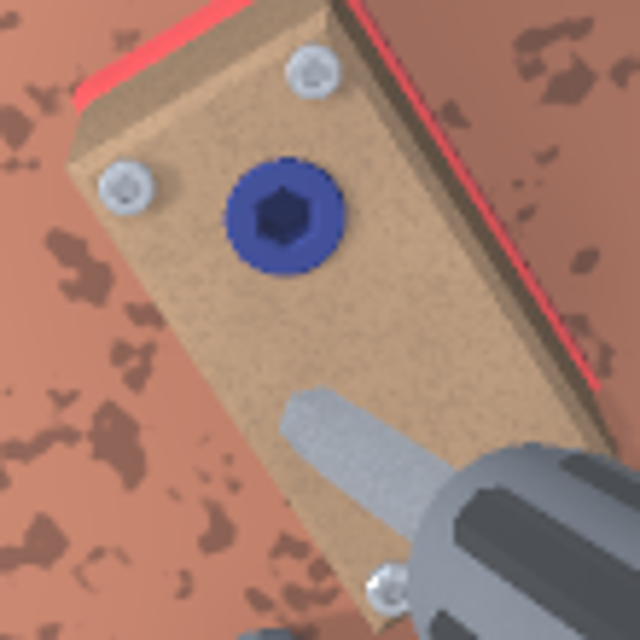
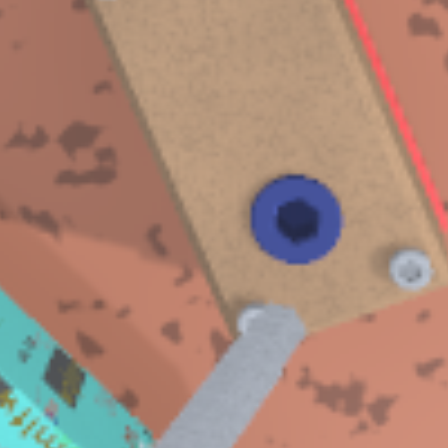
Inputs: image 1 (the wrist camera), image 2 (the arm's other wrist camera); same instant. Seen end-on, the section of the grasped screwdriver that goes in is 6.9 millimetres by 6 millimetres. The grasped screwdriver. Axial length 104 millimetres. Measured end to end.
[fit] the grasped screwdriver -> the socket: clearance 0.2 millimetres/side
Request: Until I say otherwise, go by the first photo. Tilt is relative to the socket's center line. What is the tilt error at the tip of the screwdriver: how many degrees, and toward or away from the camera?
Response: 8° away from the camera
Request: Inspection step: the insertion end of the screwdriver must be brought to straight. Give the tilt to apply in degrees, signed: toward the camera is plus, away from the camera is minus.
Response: 8°
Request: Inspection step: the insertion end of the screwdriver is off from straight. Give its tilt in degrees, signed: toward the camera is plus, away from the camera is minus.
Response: -8°
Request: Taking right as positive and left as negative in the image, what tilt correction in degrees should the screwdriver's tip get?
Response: 16°
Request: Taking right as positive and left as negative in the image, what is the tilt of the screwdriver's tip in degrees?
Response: -16°
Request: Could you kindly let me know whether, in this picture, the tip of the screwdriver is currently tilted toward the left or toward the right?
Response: The tip is tilted toward the left.
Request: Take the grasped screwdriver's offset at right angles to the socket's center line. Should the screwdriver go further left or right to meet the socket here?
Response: left
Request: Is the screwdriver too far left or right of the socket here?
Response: right
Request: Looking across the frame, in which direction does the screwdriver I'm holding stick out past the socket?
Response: To the right.
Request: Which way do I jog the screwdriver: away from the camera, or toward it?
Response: toward
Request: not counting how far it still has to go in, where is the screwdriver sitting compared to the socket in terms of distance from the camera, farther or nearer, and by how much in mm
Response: farther, 3.1 mm
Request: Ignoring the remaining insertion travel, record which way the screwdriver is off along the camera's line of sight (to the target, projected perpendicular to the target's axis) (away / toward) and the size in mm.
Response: Away, 3.1 mm
